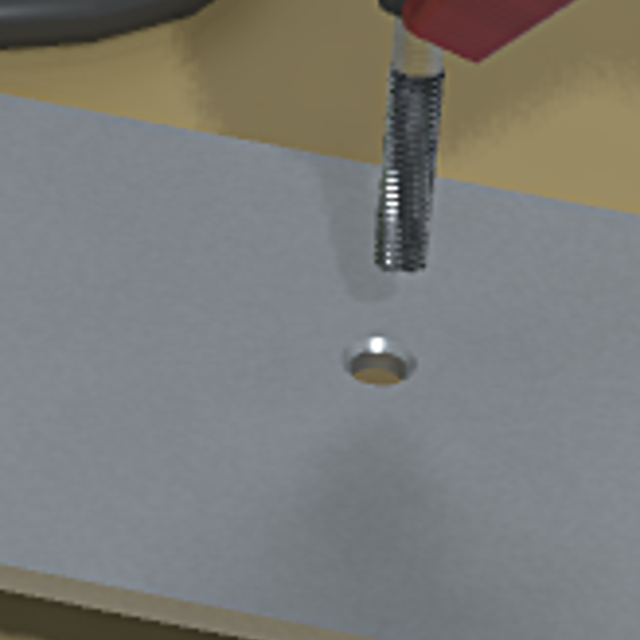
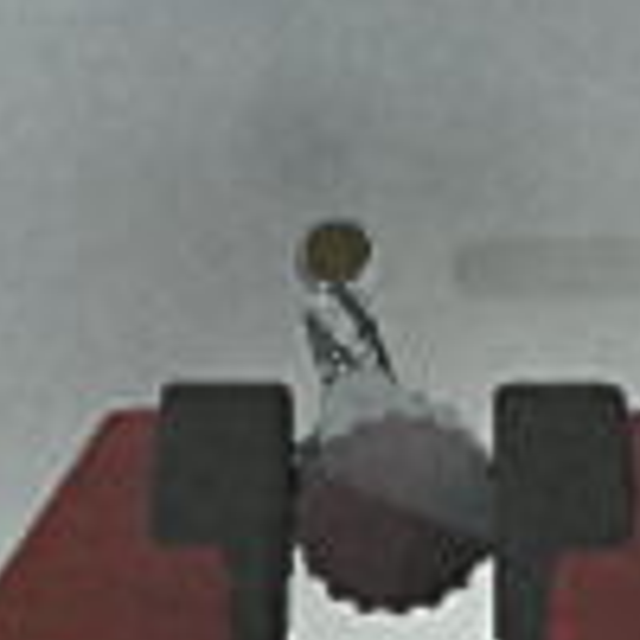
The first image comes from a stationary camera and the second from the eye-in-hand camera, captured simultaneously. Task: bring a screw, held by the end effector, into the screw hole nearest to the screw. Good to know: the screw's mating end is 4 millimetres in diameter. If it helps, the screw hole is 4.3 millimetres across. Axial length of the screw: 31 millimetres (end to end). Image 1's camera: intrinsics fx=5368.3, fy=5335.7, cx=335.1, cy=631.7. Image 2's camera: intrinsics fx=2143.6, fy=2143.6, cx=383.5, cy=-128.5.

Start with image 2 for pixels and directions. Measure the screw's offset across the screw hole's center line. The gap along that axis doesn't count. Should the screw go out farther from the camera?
No

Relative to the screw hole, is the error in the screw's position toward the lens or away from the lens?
Away from the lens

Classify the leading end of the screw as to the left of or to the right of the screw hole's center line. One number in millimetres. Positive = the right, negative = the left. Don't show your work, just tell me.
0

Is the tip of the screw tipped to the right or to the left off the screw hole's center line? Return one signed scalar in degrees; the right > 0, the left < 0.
-5.7

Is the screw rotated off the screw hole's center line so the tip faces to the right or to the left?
left
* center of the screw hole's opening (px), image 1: x=378, y=362
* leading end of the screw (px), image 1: x=400, y=262
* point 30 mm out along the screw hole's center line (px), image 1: x=417, y=21
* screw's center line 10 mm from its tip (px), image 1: x=410, y=142
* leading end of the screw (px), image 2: x=336, y=310
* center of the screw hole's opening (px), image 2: x=337, y=255
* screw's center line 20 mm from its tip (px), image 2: x=371, y=429
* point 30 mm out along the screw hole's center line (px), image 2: x=330, y=422
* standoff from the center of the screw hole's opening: 9 mm
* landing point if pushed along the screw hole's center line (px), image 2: x=337, y=267
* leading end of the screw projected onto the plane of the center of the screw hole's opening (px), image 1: x=388, y=361
